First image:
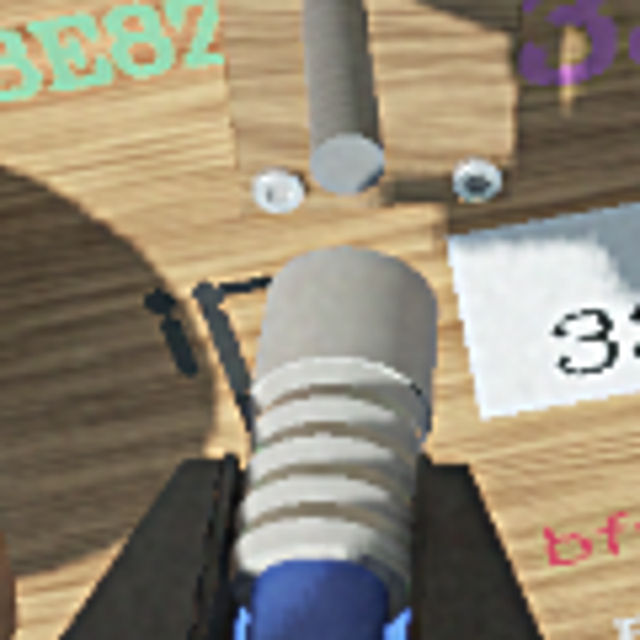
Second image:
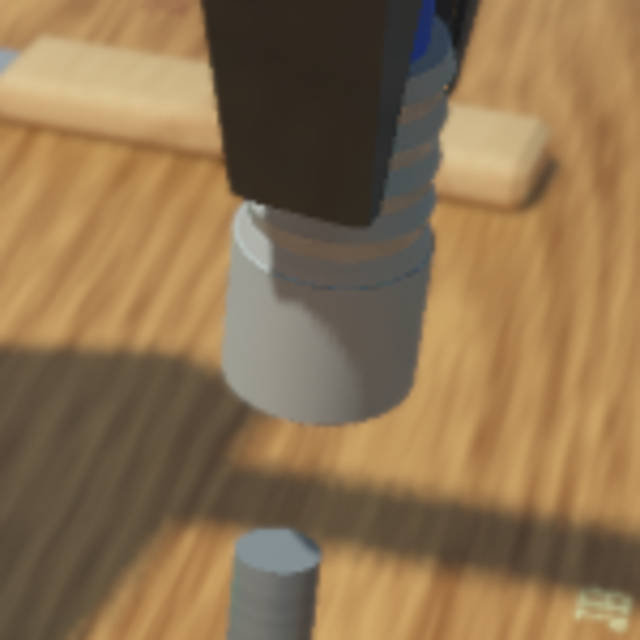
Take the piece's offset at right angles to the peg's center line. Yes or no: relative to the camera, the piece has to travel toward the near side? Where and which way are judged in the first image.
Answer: Yes
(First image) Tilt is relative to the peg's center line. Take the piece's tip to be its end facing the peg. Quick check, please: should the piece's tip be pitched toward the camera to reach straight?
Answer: No
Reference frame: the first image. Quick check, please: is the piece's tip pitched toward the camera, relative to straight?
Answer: Yes
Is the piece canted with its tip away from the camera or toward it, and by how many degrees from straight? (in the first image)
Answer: Tip toward the camera, 3.3°
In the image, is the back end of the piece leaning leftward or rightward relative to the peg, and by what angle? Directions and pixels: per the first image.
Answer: Leftward, 8.3°
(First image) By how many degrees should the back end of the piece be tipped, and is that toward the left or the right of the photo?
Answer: 8.3°, toward the right.
